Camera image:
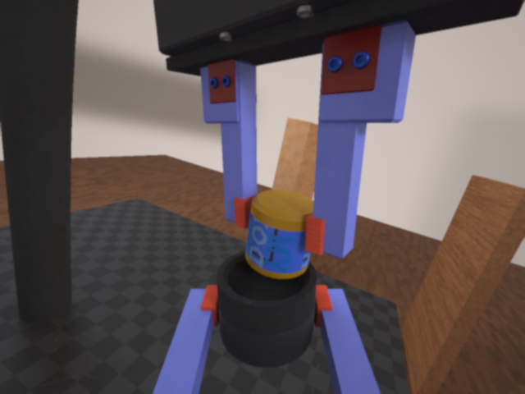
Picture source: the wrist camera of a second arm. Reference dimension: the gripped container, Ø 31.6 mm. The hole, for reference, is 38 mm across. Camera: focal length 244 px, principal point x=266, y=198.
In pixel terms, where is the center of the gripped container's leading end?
x=276, y=260
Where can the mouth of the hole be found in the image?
x=266, y=271
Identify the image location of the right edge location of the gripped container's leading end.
x=302, y=263
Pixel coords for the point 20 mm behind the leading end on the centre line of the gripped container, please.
x=282, y=225
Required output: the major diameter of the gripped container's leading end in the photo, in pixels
54
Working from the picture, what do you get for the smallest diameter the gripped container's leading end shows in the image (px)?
33
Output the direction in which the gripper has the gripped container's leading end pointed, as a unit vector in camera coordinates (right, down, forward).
[-0.14, 0.91, 0.38]
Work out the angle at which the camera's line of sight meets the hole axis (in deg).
57
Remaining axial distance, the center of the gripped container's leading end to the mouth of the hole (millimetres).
2.5 mm
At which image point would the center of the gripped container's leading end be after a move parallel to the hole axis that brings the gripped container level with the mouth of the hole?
x=276, y=264
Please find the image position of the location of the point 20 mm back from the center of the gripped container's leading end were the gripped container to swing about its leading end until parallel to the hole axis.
x=276, y=223
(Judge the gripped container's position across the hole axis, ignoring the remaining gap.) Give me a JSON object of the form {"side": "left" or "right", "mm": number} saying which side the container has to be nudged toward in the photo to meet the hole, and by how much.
{"side": "left", "mm": 4.7}
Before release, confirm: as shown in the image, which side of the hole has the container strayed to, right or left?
Right
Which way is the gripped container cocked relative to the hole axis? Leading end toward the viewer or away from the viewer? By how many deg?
6 degrees away
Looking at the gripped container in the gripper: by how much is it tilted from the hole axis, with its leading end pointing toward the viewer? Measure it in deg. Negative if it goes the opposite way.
-6
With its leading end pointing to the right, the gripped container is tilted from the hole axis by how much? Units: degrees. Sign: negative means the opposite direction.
-8
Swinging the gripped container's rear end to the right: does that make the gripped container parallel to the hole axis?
No
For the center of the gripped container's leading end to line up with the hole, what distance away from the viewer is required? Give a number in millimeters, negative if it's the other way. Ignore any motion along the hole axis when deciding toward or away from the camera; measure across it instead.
-6.1
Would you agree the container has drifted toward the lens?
No
